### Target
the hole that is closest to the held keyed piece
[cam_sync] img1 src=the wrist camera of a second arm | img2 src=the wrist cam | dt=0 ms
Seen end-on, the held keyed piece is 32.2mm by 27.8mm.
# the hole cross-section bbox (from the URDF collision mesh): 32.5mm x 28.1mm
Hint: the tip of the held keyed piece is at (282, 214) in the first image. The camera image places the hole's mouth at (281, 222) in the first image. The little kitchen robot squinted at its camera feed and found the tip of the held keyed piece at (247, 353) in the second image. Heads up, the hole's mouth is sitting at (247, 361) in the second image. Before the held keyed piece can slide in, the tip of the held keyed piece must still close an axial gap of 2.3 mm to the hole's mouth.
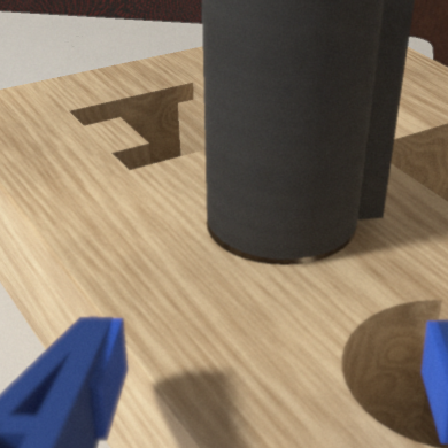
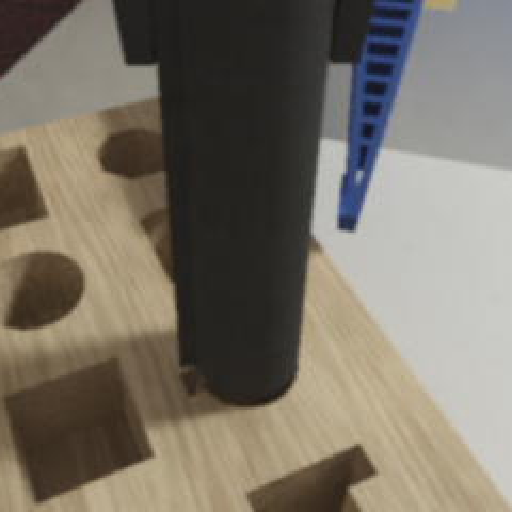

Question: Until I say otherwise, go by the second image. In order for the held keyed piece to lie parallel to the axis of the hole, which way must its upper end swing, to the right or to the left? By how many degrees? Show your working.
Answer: Leading end at (247, 353)
50 mm back along its center line: (250, 218)
If it were straight, that would be at (254, 224)
The difference has a component of 3.9 px to the left
At about 4.44 px/mm, that's 3.9 / 4.44 = 0.9 mm
Its upper end leans asin(0.9 / 50) = 1° that way, so its leading end points to the right
Answer: 1 degree right

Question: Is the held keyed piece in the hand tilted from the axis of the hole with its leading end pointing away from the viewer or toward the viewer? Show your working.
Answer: Leading end at (247, 353)
50 mm back along its center line: (250, 218)
If it were straight, that would be at (254, 224)
The difference has a component of 5.9 px away from the viewer
At about 3.17 px/mm, that's 5.9 / 3.17 = 1.9 mm
Its upper end leans asin(1.9 / 50) = 2° that way, so its leading end points toward the viewer
Answer: Toward

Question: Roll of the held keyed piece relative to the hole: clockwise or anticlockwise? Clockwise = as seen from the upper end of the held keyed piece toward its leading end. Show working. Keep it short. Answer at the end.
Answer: Across its leading end, its midline runs from (188, 355) to (306, 352)
Matched to the hole, that would run from (192, 374) to (300, 334)
So it's rolled about 22° clockwise
Answer: Clockwise
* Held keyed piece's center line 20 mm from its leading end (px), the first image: (287, 114)
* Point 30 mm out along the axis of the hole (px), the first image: (285, 65)
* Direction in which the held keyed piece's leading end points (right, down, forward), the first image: [-0.05, 0.74, 0.67]
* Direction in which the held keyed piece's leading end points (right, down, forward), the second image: [0.01, 0.77, 0.64]
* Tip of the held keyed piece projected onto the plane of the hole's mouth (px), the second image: (247, 358)
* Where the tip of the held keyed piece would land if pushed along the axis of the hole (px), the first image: (281, 225)

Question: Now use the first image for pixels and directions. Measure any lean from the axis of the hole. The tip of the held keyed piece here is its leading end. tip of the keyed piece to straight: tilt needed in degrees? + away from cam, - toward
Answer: -2°

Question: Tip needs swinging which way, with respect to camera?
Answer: Toward the camera.
